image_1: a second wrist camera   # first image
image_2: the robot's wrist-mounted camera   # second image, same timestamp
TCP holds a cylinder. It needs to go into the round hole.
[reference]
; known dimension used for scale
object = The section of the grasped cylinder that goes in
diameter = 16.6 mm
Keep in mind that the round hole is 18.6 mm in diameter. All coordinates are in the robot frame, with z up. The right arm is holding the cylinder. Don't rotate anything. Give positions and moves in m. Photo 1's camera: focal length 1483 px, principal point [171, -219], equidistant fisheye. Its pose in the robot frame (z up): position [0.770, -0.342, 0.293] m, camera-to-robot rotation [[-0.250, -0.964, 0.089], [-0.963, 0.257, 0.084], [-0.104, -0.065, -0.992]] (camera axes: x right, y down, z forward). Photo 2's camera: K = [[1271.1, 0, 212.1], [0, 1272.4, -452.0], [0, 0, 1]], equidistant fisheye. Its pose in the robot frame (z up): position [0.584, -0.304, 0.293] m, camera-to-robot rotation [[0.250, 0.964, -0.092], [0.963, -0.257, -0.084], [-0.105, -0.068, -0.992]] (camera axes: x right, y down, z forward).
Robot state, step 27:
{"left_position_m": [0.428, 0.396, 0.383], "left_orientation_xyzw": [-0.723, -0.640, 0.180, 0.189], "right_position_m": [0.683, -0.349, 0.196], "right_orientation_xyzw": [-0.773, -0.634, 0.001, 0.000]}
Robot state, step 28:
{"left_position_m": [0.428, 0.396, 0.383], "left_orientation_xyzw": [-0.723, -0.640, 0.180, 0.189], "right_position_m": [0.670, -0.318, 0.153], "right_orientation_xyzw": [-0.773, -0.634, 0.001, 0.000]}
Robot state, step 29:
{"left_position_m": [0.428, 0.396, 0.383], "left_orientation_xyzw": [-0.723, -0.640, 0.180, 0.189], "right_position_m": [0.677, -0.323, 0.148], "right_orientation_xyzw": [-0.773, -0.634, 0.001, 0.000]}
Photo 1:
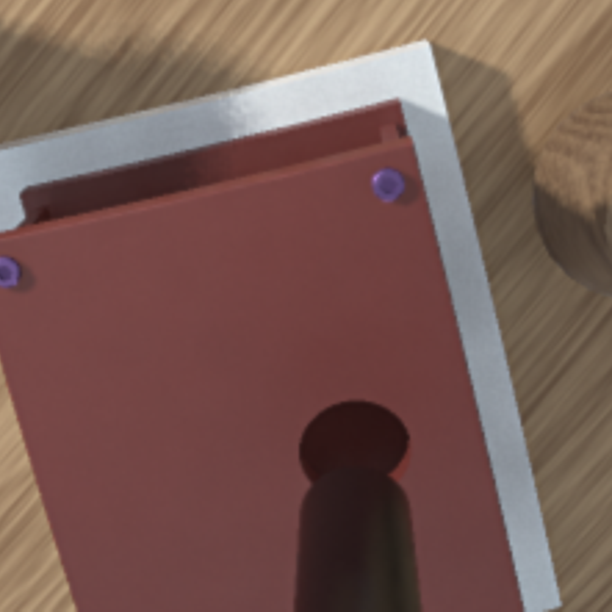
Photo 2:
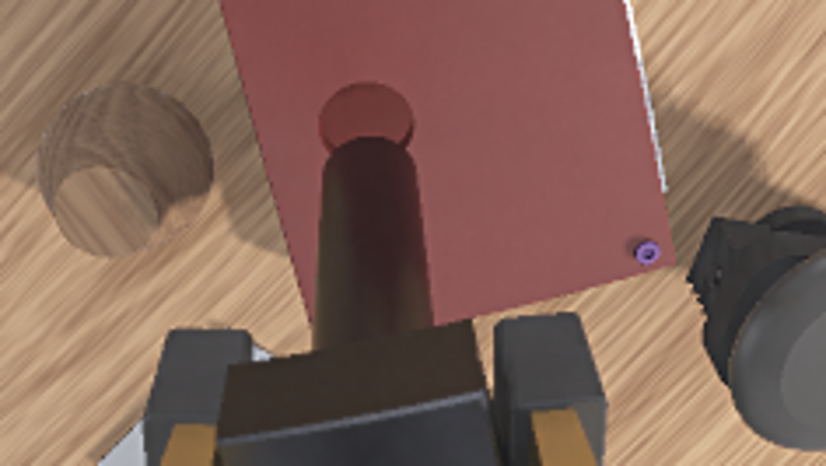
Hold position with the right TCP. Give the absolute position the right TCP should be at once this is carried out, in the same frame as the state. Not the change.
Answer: [0.677, -0.323, 0.148]
